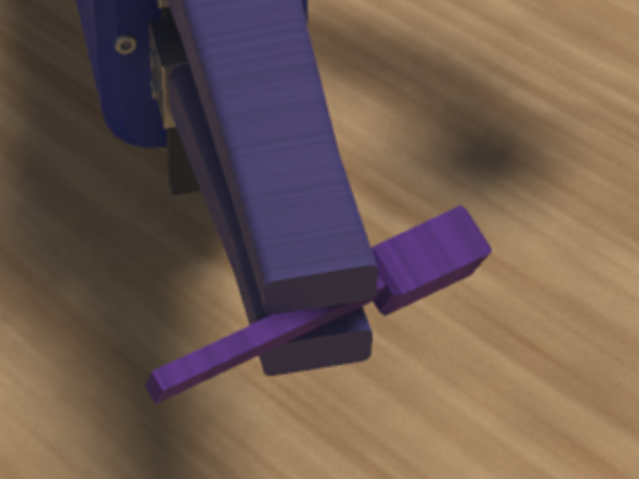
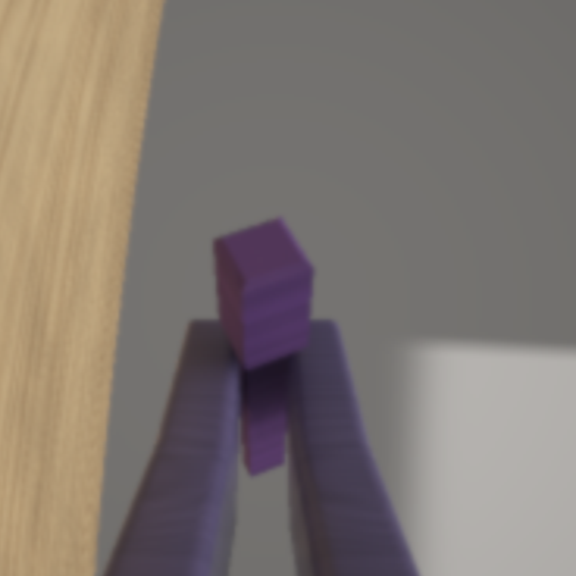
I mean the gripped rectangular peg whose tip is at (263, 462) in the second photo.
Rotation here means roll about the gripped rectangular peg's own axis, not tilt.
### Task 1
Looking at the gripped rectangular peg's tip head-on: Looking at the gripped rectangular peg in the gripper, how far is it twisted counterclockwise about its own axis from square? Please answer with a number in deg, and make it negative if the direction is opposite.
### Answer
-24
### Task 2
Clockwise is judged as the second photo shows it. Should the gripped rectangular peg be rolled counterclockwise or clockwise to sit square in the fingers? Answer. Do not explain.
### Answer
clockwise
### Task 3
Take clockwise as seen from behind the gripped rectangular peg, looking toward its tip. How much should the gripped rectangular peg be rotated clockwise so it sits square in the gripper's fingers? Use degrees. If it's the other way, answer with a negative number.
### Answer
24
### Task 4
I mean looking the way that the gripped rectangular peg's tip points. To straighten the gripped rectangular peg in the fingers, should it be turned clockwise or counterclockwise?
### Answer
clockwise
